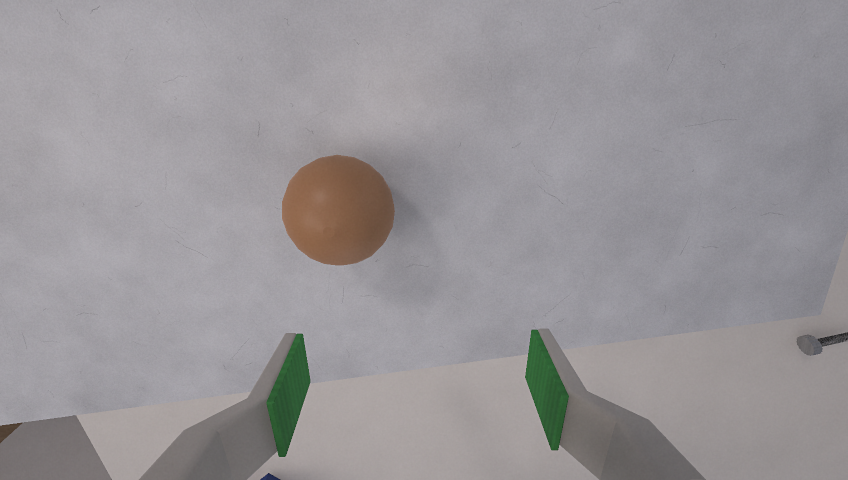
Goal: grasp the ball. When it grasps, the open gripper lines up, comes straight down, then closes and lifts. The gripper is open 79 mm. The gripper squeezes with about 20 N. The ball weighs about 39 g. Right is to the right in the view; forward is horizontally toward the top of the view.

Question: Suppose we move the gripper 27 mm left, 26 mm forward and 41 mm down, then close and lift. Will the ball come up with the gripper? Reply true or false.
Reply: false

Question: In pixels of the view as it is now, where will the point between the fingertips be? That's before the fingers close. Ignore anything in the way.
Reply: (353, 242)
